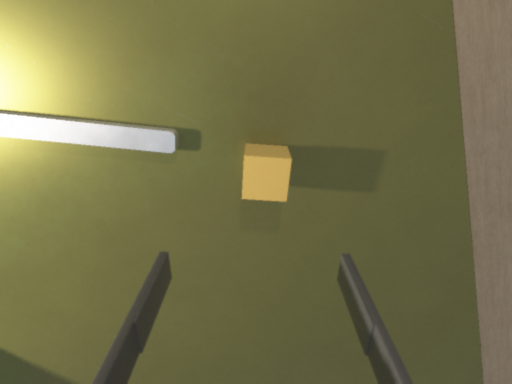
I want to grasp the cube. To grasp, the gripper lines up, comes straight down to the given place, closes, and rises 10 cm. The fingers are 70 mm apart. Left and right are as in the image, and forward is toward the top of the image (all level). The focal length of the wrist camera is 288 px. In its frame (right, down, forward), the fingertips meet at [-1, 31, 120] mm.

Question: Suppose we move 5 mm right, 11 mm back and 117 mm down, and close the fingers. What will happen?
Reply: It's held firmly, and lifts cleanly.
